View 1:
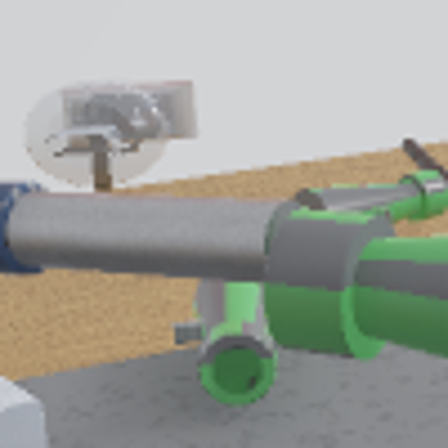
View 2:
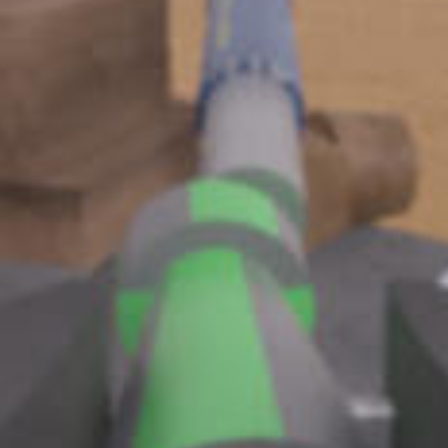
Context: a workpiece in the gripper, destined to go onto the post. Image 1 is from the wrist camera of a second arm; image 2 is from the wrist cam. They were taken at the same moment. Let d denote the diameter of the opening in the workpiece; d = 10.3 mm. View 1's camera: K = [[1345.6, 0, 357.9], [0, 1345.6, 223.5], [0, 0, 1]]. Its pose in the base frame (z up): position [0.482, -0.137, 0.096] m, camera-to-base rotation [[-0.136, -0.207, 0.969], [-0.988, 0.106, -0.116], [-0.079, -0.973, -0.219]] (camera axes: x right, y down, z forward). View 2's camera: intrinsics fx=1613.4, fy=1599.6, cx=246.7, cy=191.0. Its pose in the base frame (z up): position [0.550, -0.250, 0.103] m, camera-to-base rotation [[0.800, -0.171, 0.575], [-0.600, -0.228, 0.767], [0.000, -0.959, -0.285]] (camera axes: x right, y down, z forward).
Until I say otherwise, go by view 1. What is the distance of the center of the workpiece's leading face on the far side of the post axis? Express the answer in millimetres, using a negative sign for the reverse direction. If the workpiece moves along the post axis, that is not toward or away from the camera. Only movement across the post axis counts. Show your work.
View 1: leading end at (295, 279), post at (288, 242)
View 2: leading end at (210, 265), post at (250, 220)
Let g be the gap along the axis, d the offset away from view 1's camera, and s the offset downward in view 1
s ≈ 3.9 mm
In view 1 it looks 1.0 mm out along the axis: 0.85 g + 0.53 d - 0.01 s = 1.0
In view 2 it looks -3.4 mm across the axis (right is positive): 0.96 d - 0.29 s = -3.4
Solving: g = 2.7 mm, d = -2.4 mm
So: -2.4
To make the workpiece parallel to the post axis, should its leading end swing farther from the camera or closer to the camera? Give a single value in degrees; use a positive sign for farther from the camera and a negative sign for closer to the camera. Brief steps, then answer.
Leading end at (295, 279)
10 mm back along its center line: (379, 288)
If it were straight, that would be at (376, 284)
The difference has a component of 3.7 px farther from the camera
At about 4.5 px/mm, that's 3.7 / 4.5 = 0.8 mm
Its rear end leans asin(0.8 / 10) = 5° that way, so its leading end points closer to the camera
So: 5
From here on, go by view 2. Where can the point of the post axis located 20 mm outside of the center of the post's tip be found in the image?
(251, 302)
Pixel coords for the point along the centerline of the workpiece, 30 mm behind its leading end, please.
(231, 438)
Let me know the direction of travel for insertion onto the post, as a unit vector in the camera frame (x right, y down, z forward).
[0.00, -0.28, 0.96]
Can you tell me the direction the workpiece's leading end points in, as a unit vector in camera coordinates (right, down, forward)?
[-0.07, -0.34, 0.94]
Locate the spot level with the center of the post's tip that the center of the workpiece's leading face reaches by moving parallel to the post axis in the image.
(211, 254)
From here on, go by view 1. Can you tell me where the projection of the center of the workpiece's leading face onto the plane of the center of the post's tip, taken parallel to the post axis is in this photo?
(274, 277)
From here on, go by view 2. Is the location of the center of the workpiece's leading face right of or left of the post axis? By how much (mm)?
Left, 3.3 mm
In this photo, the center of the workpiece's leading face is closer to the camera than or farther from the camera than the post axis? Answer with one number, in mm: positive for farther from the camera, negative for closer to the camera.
3.2
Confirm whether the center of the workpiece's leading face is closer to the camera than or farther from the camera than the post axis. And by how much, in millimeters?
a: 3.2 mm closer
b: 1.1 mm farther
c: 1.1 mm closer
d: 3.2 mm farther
d
